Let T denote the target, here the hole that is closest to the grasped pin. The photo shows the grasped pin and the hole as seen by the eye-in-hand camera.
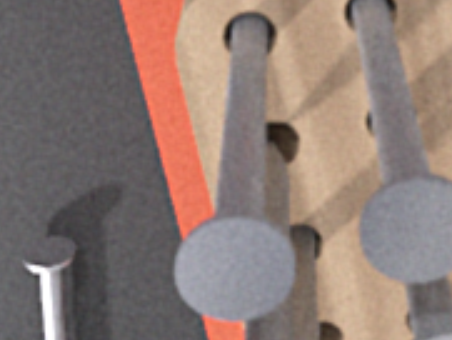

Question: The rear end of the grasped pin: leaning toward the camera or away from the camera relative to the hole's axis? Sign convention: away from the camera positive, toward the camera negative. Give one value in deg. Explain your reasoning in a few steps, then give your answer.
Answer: Tip at (271, 143)
30 mm back along its center line: (268, 285)
If it were straight, that would be at (269, 285)
The difference has a component of 0.1 px toward the camera
At about 7.75 px/mm, that's 0.1 / 7.75 = 0.0 mm
Its rear end leans asin(0.0 / 30) = 0° that way
So: 0
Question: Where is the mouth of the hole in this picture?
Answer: (274, 144)
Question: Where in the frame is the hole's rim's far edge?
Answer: (274, 167)
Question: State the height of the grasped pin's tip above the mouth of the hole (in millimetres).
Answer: 1.3 mm
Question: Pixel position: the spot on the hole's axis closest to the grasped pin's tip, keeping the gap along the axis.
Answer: (274, 149)
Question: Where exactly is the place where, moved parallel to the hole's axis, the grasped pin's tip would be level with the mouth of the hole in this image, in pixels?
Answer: (271, 138)
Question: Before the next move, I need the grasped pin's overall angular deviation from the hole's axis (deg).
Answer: 0°
